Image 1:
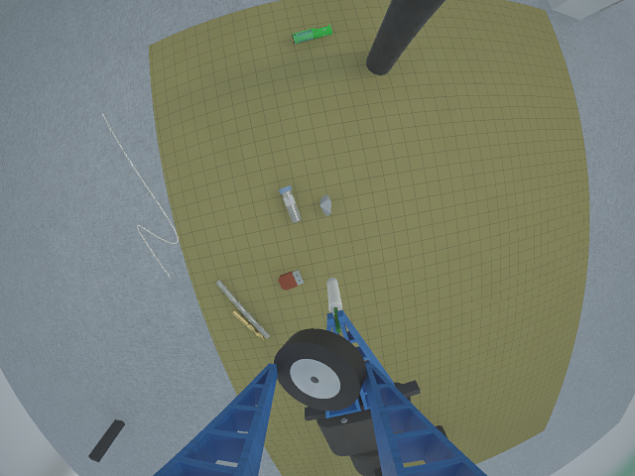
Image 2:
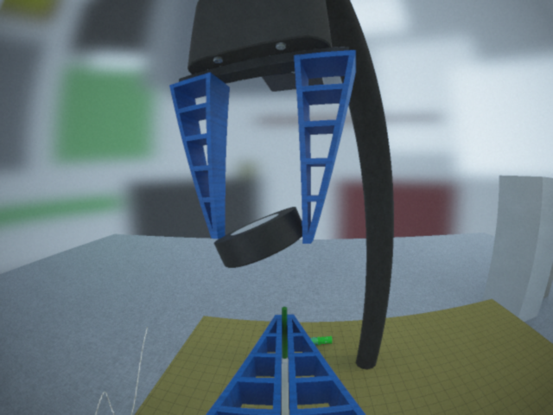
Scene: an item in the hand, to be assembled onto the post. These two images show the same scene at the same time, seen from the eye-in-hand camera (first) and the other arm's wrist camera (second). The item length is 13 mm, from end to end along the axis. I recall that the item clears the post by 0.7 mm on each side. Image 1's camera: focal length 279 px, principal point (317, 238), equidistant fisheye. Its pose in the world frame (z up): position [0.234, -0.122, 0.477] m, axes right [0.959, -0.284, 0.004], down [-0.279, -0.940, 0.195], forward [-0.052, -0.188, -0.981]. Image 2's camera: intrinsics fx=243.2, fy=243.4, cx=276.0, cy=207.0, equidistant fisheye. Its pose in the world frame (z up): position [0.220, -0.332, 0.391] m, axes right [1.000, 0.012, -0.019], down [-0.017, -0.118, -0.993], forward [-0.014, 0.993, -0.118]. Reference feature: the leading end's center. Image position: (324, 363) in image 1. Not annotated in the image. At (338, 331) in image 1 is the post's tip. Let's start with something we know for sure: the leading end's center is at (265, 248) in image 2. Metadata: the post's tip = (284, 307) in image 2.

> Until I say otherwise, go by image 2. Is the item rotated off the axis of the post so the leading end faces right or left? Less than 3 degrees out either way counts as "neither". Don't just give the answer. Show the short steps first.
Leading end at (265, 248)
10 mm back along its center line: (257, 230)
If it were straight, that would be at (264, 229)
The difference has a component of 7.4 px left
At about 1.95 px/mm, that's 7.4 / 1.95 = 3.8 mm
Its back end leans asin(3.8 / 10) = 22° that way, so its leading end points right
Final answer: Right
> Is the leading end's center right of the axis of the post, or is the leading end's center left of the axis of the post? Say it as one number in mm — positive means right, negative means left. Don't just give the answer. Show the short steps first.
Leading end at (265, 248), post at (284, 307)
Gap along the axis ≈ 34.3 mm
Pushed straight on, it lands at (267, 307)
Its miss has a component of 17.2 px left
Scale that way ≈ 1.81 px/mm
Offset = 17.2 / 1.81 = 9.5 mm
Final answer: -9.5
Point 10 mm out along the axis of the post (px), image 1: (339, 338)
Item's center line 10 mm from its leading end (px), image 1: (317, 375)
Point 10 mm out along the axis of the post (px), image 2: (284, 291)
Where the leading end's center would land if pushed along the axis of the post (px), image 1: (323, 333)
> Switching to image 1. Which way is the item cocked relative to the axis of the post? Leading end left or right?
Right
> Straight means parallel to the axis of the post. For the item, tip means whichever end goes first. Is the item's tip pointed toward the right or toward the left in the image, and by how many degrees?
Toward the right, 22°
